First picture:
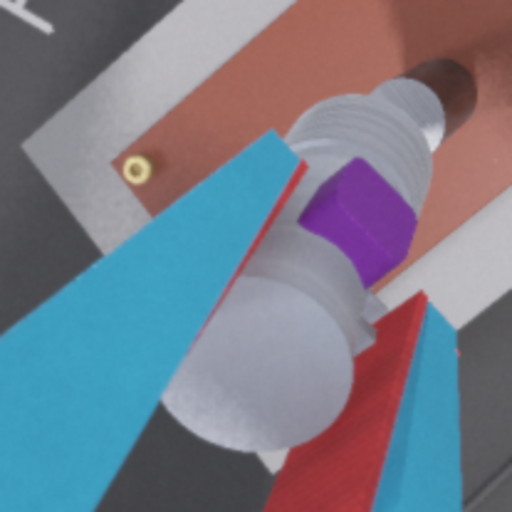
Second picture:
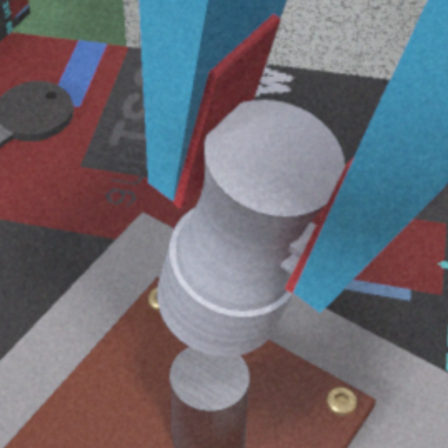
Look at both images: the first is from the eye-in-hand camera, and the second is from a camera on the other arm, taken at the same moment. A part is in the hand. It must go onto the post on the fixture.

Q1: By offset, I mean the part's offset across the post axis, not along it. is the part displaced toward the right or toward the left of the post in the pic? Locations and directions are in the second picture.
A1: toward the right
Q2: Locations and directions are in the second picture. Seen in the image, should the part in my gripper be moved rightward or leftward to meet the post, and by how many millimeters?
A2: Leftward, 2 mm
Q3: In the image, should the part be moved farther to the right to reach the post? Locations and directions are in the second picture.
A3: No
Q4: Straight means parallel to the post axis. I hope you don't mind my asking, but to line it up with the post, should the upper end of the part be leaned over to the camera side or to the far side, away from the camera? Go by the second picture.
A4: Far side
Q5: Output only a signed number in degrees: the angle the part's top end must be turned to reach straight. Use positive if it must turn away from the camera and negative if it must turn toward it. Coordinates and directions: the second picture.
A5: 9
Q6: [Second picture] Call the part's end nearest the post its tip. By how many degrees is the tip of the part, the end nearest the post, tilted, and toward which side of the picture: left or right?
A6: 10° to the left
